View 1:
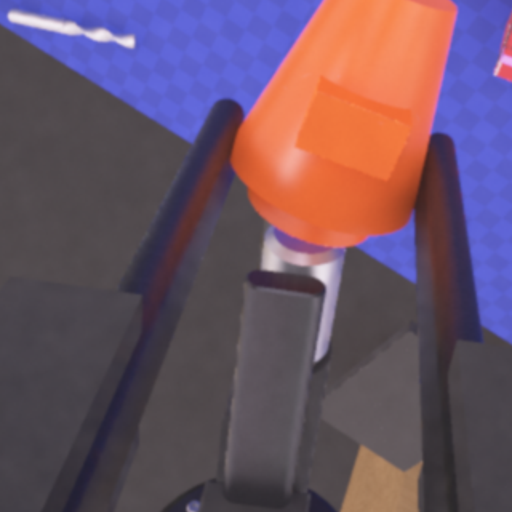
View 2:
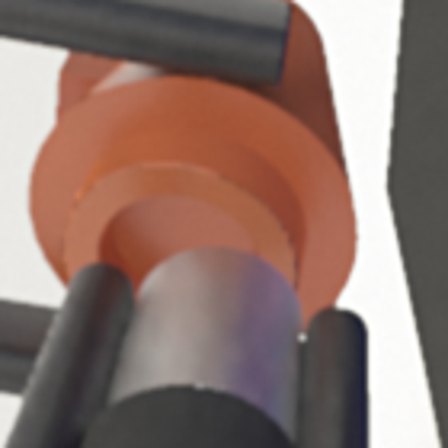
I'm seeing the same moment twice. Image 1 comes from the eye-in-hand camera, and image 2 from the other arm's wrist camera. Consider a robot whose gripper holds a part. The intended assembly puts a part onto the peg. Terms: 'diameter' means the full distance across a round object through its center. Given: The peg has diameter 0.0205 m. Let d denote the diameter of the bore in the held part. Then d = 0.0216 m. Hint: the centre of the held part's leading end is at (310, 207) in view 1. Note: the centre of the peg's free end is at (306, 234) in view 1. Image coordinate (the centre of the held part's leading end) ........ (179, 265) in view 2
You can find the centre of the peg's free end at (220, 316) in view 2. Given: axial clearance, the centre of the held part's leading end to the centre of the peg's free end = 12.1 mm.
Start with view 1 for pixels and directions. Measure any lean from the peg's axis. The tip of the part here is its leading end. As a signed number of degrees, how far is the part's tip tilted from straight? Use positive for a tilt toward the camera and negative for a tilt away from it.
+3.5°
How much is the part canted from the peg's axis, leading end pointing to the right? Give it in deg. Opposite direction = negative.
-12.7
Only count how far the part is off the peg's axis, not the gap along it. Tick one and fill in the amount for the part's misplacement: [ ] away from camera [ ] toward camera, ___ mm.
Toward camera, 6 mm
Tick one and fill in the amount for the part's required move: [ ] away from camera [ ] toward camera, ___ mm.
Away from camera, 6 mm
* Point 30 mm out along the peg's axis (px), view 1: (322, 128)
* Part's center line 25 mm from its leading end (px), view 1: (348, 116)
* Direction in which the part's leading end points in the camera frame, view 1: [-0.38, 0.85, 0.37]
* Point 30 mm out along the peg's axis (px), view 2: (238, 219)
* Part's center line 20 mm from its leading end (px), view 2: (208, 180)
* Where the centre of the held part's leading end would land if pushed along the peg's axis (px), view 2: (168, 307)
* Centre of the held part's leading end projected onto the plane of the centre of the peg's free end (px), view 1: (303, 249)
